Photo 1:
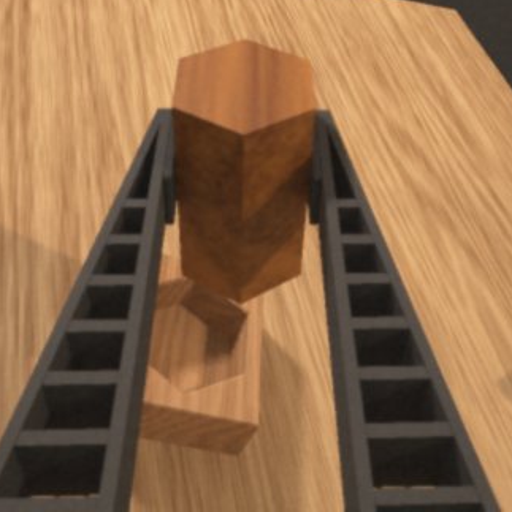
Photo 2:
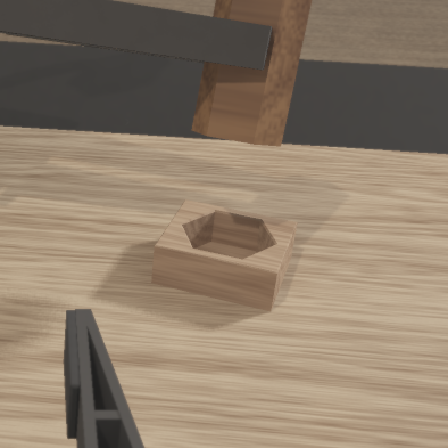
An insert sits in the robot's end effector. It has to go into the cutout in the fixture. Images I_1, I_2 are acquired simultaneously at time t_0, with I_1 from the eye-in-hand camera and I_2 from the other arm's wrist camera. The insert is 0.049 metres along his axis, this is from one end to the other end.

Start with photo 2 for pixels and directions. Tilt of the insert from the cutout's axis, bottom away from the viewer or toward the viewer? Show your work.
If it were straight, the insert would be seen about 67° from end-on
It's seen about 86° from end-on
Its top leans 86 - 67 = 19° away from the viewer, so its bottom points toward the viewer
=> Toward
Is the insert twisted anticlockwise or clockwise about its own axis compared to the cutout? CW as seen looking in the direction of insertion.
Anticlockwise
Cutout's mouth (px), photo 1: (193, 329)
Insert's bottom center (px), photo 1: (241, 248)
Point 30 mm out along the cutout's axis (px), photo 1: (230, 262)
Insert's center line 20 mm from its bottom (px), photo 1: (242, 188)
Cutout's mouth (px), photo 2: (227, 233)
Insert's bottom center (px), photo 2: (235, 138)
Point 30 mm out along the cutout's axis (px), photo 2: (237, 159)
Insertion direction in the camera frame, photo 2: [-0.02, 0.86, 0.52]
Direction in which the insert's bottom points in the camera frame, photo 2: [-0.15, 0.96, 0.23]
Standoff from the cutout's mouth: 37.7 mm
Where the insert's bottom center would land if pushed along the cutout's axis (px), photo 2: (223, 232)
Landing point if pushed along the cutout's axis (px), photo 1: (193, 335)
